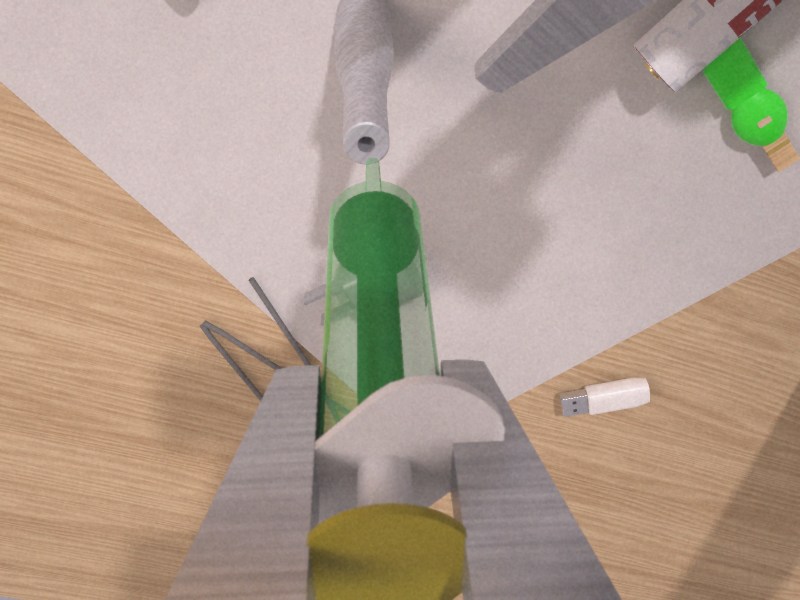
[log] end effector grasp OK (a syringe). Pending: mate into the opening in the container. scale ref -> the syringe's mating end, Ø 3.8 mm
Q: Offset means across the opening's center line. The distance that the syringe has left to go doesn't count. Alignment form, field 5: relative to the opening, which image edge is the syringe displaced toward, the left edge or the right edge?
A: Right edge

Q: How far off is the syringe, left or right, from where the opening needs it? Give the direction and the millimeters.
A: 1.3 mm right

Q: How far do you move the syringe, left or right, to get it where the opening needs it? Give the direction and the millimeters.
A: 1.3 mm left
